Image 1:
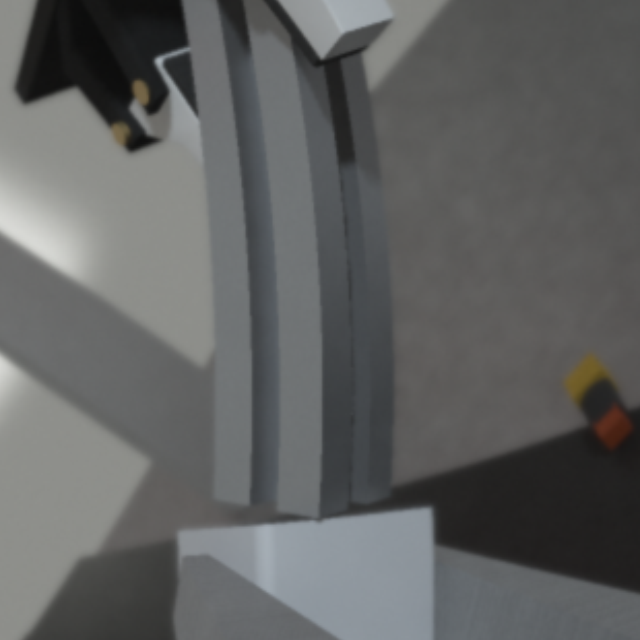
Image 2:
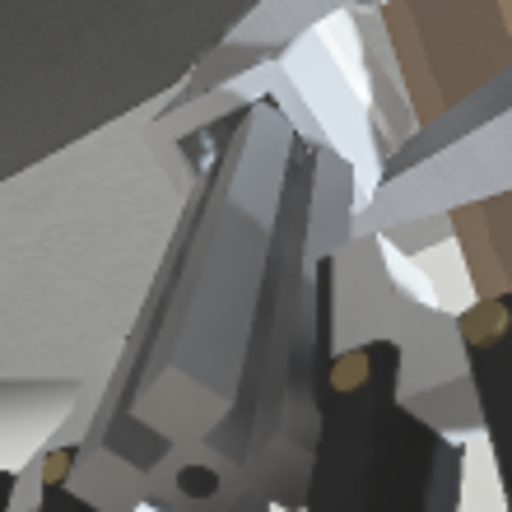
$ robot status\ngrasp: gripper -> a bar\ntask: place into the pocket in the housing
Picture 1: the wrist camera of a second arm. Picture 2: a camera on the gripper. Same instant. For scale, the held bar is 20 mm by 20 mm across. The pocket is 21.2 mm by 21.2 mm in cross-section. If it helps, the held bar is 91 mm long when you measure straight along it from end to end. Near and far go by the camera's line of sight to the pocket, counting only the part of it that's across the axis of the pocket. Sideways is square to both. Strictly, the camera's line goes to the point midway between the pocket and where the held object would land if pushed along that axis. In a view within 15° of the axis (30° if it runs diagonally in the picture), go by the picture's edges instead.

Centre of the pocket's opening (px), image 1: [300, 521]
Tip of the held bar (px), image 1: [303, 498]
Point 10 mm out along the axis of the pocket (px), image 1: [297, 457]
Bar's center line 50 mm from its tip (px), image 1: [293, 163]
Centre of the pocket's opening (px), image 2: [251, 168]
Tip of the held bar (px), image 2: [273, 175]
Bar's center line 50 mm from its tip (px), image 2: [241, 304]
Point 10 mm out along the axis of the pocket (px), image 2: [233, 193]
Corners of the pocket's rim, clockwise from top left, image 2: [173, 142], [267, 94], [332, 193], [237, 236]
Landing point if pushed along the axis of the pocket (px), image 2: [278, 167]
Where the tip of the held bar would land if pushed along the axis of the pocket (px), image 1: [304, 520]
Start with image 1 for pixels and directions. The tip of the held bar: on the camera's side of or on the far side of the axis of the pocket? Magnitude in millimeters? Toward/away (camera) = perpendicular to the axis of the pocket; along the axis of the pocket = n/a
Camera's side, 5 mm
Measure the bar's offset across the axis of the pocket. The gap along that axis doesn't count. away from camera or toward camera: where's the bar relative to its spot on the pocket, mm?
toward camera, 5 mm
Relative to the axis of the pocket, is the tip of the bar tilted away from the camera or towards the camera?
Away
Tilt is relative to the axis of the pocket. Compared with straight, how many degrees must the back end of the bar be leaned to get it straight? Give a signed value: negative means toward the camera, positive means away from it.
+12°
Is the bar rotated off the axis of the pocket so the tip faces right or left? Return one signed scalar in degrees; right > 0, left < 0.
-6
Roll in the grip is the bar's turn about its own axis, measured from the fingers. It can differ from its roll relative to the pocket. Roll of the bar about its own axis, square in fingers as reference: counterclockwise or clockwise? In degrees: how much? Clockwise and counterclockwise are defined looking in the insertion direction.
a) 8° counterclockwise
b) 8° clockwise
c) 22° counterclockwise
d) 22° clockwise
c
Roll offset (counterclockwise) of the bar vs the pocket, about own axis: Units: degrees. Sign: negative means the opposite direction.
22
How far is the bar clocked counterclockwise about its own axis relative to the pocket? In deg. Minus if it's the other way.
22
